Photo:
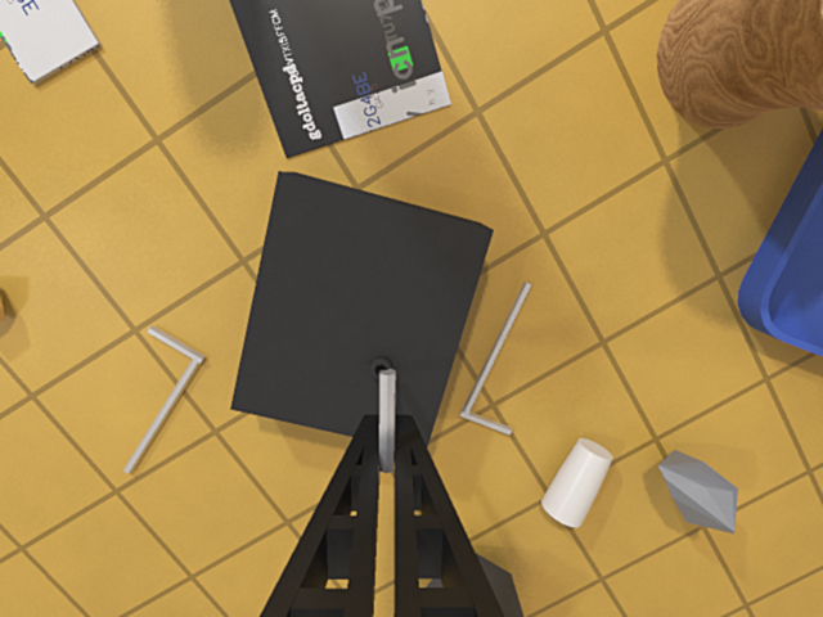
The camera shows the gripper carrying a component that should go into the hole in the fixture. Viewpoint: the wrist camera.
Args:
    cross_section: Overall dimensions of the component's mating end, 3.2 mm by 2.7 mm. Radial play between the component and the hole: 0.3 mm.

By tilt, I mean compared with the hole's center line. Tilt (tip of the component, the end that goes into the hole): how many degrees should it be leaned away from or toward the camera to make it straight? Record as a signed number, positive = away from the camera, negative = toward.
-2.2°

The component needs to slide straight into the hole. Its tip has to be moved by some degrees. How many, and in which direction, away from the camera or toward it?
2.2 degrees, toward the camera.

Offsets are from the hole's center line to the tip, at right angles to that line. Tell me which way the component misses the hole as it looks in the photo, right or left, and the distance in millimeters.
Right, 3.1 millimeters
